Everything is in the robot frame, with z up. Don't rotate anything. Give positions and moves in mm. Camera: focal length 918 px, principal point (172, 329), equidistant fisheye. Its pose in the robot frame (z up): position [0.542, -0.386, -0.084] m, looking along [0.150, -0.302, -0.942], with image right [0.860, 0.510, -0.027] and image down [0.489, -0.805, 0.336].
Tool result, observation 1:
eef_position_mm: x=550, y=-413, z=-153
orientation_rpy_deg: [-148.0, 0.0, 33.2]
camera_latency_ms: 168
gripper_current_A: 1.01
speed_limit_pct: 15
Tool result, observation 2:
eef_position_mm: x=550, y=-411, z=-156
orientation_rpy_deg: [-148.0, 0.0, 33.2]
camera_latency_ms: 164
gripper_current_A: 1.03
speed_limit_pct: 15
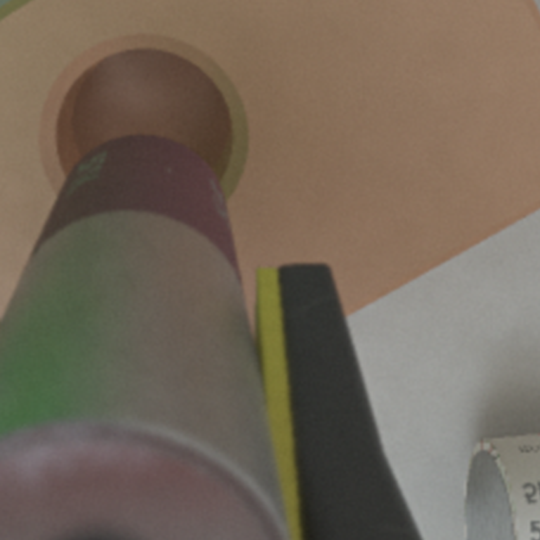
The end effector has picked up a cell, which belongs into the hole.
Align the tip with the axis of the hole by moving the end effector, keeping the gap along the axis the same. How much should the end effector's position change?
x=-5, y=7, z=0
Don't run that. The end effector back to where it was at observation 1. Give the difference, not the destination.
x=0, y=-2, z=3
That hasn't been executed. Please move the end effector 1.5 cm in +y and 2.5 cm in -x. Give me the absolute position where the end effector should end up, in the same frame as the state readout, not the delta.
x=525, y=-396, z=-156
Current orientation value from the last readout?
[-148.0, 0.0, 33.2]
